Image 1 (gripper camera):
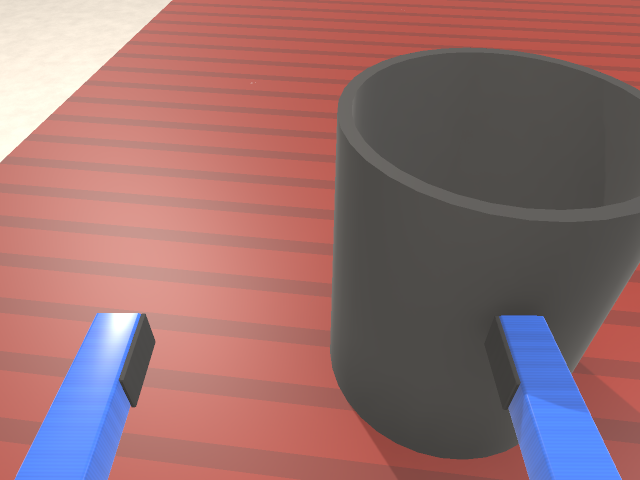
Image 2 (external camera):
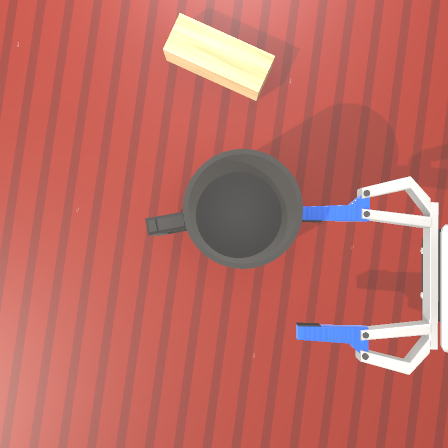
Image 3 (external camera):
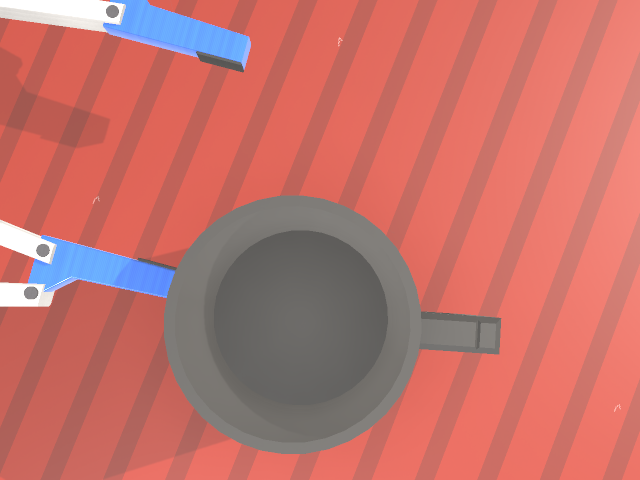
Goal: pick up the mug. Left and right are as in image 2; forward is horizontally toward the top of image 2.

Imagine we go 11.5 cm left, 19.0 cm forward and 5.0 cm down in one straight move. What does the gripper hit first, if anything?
The mug
